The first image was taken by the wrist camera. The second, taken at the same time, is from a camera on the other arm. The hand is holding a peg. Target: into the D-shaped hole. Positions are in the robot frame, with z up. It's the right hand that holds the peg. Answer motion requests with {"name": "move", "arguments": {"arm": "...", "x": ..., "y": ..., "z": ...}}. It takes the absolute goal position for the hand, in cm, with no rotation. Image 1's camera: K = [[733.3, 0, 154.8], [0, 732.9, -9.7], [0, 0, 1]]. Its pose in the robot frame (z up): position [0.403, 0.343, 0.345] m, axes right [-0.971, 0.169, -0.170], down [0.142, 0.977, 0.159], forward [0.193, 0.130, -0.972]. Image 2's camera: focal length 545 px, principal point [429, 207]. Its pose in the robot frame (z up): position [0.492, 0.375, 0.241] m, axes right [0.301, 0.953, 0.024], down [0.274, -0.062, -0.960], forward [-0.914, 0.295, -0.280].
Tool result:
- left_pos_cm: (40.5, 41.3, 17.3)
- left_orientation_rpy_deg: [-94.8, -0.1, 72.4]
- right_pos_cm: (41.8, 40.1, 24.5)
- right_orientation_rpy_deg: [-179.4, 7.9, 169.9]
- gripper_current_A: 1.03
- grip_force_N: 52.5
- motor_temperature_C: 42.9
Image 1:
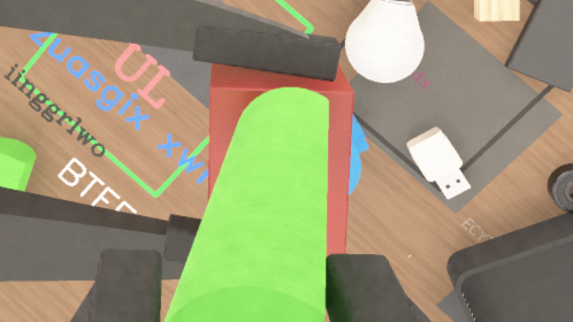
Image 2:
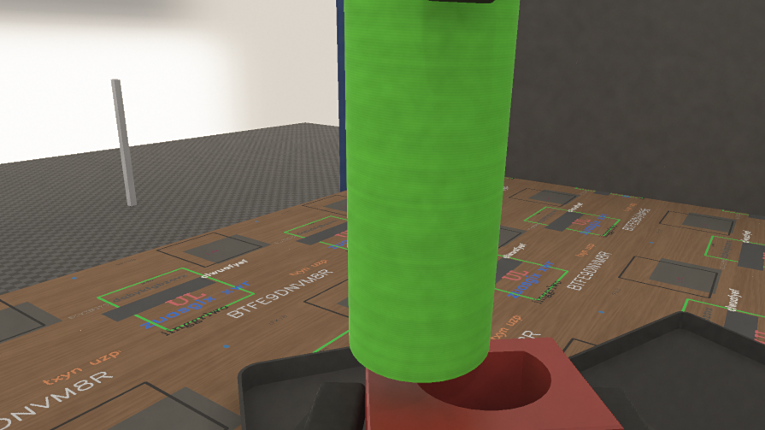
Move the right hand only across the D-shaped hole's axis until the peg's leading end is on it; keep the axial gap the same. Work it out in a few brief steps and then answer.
Now at (41.8, 40.1, 24.5)
Move by (0.2, 1.2, 0.0)
x: 41.8 + 0.2 = 42.0
y: 40.1 + 1.2 = 41.3
z: 24.5 + 0.0 = 24.5
Answer: {"name": "move", "arguments": {"arm": "right", "x": 42.0, "y": 41.3, "z": 24.5}}
